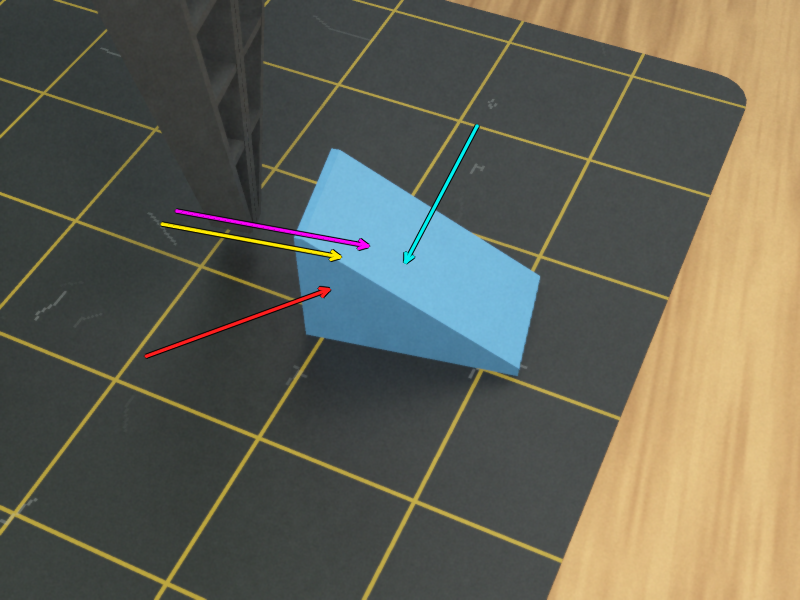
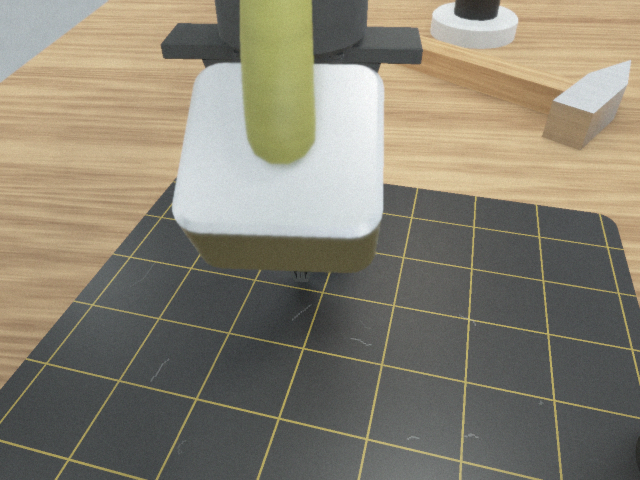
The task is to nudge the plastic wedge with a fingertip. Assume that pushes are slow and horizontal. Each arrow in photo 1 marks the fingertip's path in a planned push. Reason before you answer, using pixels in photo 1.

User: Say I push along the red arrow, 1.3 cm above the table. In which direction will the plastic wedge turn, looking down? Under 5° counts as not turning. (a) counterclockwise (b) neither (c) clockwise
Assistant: Center of mass: (395, 271)
Path: (146, 356) to (328, 289)
Looking along the push, its line passes 0.1 cm left of the center of mass.
That leaves almost no lever to turn it.
Answer: b
